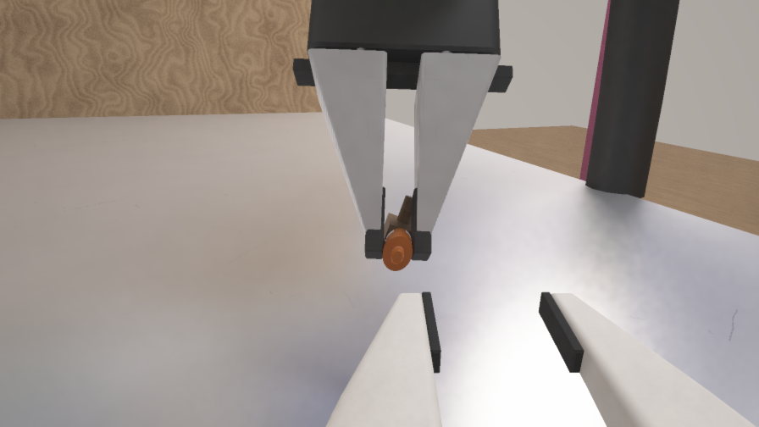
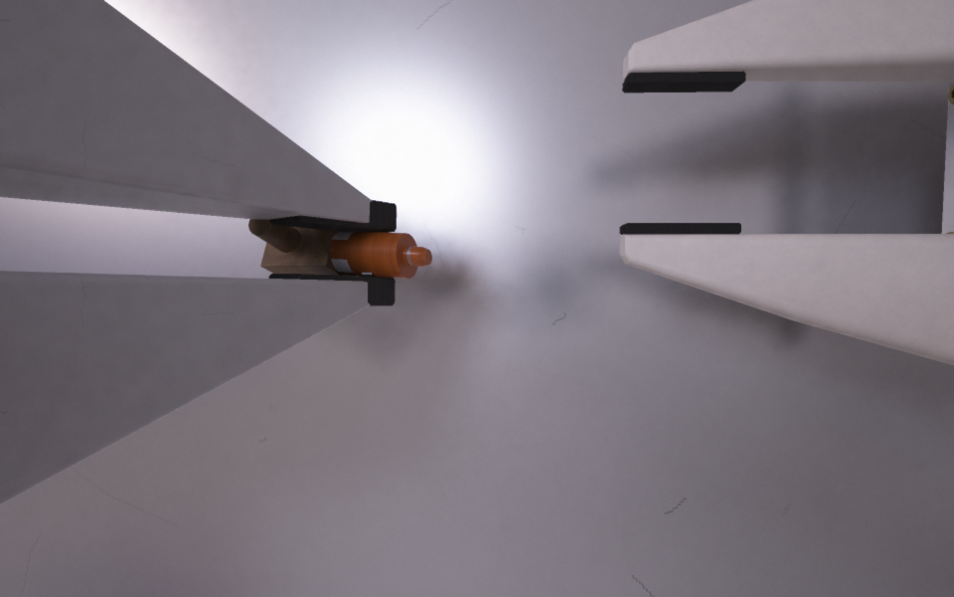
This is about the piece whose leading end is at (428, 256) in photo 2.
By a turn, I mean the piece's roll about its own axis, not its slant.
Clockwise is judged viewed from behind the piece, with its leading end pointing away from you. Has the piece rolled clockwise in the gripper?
No

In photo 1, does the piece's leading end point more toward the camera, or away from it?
Toward

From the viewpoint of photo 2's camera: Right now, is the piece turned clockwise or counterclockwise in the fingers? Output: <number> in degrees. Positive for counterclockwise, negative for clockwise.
-18
